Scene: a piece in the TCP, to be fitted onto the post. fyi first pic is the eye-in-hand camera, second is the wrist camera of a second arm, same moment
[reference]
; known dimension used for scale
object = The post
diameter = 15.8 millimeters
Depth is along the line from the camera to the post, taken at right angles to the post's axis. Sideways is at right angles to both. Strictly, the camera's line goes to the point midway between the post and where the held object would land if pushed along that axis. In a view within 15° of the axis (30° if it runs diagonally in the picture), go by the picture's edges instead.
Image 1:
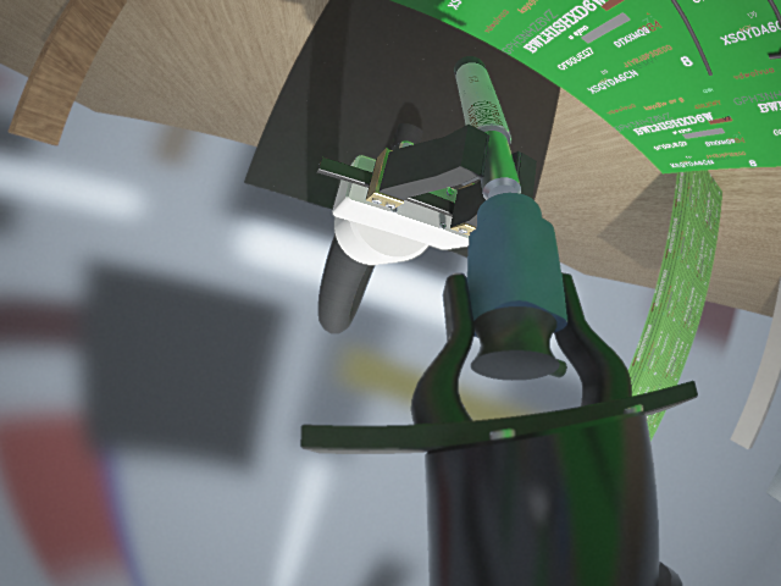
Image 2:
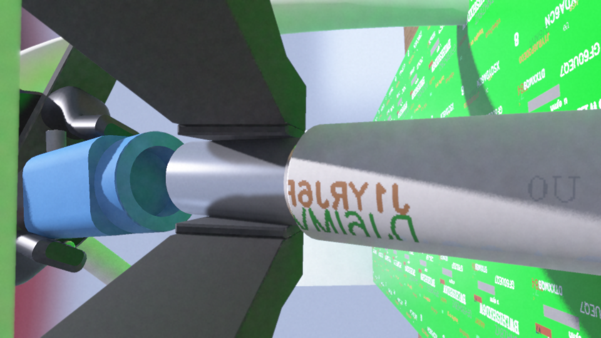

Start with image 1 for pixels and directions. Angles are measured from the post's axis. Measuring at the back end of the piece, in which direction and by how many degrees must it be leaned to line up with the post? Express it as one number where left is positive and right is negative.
-4°

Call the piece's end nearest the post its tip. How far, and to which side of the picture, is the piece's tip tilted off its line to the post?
4° to the right

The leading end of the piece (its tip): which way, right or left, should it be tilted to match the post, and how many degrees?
Left, 4°

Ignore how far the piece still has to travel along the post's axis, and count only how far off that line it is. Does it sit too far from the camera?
No.

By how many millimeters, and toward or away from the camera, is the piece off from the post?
2.4 mm toward the camera.

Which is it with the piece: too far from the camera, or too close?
Too close to the camera, 2.4 mm.

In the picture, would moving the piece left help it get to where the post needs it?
Yes

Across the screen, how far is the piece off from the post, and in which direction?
0.9 mm to the right

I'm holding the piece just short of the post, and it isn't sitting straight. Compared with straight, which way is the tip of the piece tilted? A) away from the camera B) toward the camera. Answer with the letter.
A

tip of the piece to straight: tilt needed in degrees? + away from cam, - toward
-6°
